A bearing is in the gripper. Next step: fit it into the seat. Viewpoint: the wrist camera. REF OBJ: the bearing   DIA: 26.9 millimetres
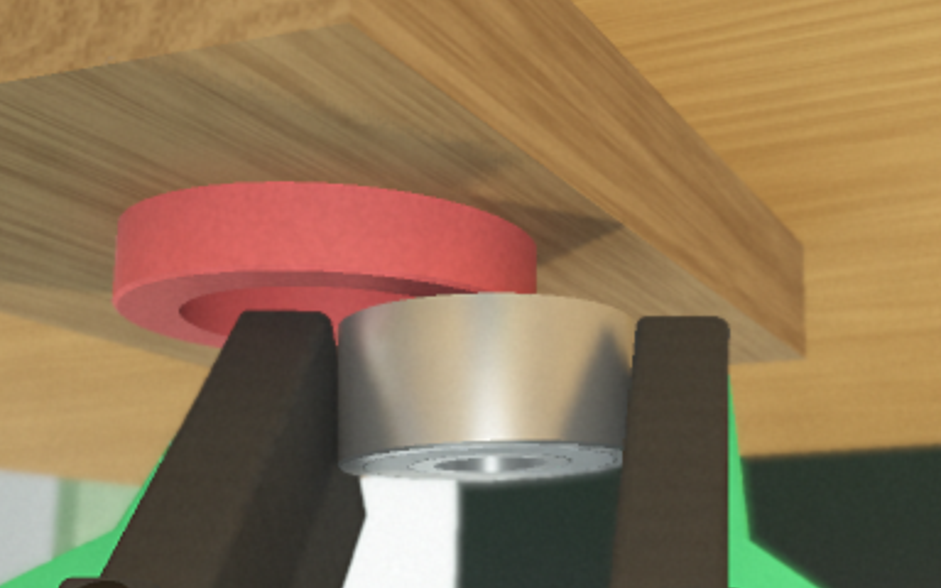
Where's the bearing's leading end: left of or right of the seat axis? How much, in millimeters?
right, 14.2 mm
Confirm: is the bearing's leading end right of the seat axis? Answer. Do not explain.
yes
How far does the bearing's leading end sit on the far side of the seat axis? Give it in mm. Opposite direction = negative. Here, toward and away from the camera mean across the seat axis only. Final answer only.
-6.2
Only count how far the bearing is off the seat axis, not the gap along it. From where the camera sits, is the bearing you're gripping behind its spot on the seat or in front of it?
In front
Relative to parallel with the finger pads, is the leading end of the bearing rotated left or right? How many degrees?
left, 4°
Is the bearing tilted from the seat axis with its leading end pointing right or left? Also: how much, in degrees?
left, 2°
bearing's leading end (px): (488, 329)
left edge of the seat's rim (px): (180, 316)
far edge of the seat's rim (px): (338, 350)
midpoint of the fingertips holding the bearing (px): (495, 422)
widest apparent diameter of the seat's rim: 298 px
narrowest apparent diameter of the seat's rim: 63 px
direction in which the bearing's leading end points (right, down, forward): [-0.05, -0.98, 0.20]
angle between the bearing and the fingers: 43°
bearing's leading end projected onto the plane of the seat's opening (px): (488, 312)
